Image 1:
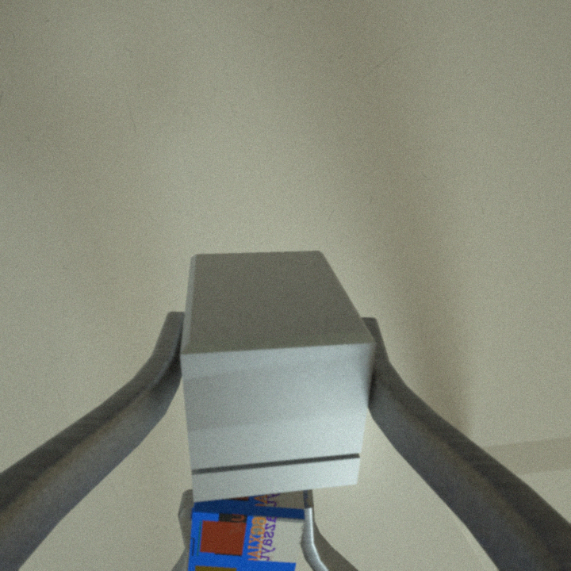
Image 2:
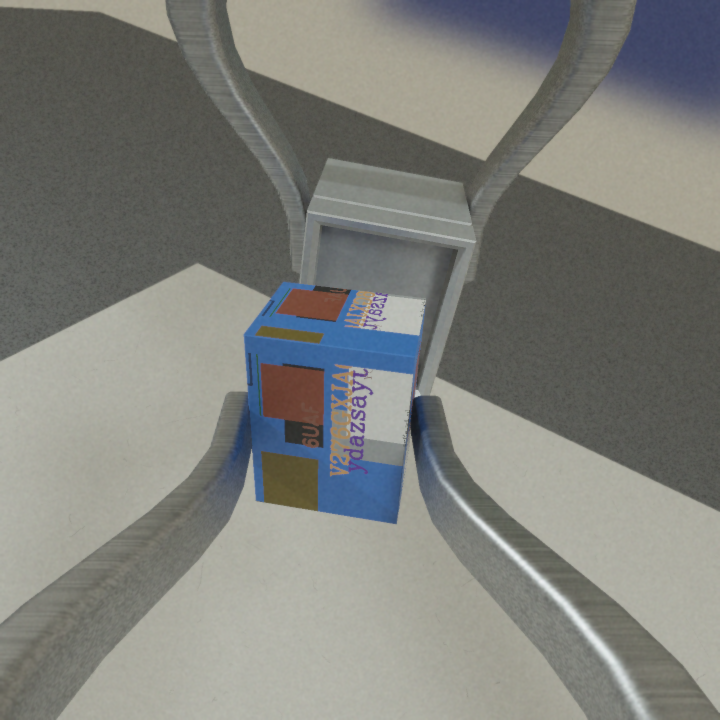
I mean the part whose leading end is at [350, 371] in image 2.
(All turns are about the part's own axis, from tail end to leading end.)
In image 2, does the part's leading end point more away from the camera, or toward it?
Away
